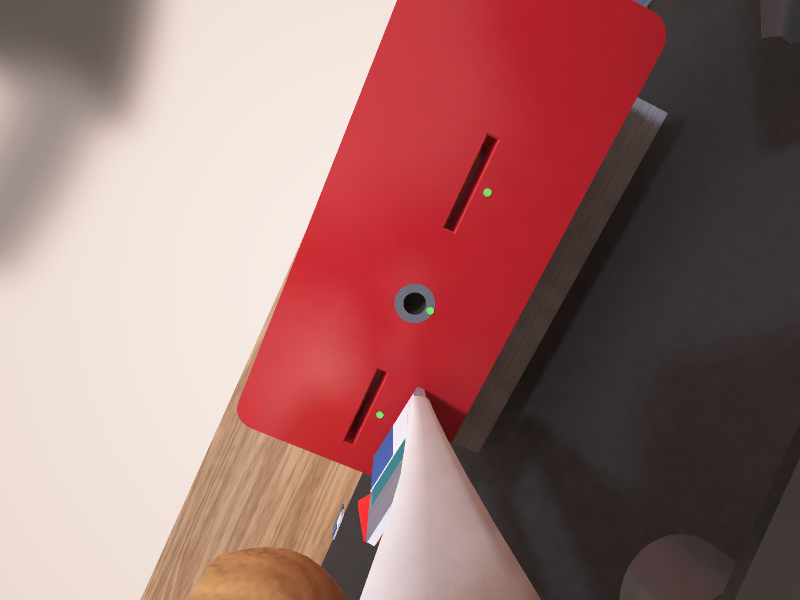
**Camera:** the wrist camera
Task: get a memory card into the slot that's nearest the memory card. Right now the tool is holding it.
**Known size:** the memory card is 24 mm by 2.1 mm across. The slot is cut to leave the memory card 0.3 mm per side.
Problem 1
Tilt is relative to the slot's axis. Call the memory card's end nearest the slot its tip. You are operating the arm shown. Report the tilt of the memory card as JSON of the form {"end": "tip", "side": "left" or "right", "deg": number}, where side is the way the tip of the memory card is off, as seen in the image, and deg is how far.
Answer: {"end": "tip", "side": "left", "deg": 1.7}
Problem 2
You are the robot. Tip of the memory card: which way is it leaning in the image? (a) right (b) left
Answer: b
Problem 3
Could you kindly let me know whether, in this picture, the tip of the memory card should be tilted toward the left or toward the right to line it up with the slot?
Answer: The tip should be tilted toward the right.
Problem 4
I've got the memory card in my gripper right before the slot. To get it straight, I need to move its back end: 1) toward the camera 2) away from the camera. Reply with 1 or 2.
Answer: 2
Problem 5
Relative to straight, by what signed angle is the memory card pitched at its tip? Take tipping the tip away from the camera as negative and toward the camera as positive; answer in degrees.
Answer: -6.1°
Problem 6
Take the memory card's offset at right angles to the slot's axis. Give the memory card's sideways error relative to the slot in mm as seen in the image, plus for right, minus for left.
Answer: +10 mm
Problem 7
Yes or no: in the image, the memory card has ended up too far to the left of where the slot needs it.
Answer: No
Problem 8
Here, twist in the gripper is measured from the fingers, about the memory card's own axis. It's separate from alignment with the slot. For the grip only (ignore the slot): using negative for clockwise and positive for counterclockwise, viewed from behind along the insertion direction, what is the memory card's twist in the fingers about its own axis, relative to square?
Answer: -20.9°
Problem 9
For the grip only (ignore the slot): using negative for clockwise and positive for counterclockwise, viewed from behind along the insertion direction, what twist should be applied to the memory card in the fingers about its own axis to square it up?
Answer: 20.9°
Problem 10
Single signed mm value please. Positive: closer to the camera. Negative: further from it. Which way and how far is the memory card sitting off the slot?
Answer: -2
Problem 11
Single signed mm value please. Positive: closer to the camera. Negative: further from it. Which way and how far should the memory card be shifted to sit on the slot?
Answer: 2
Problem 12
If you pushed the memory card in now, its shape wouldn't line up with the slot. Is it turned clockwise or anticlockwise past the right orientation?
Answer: It's turned clockwise past it.
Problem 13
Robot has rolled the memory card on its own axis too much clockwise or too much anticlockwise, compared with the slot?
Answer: clockwise
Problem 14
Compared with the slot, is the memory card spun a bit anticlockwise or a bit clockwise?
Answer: clockwise
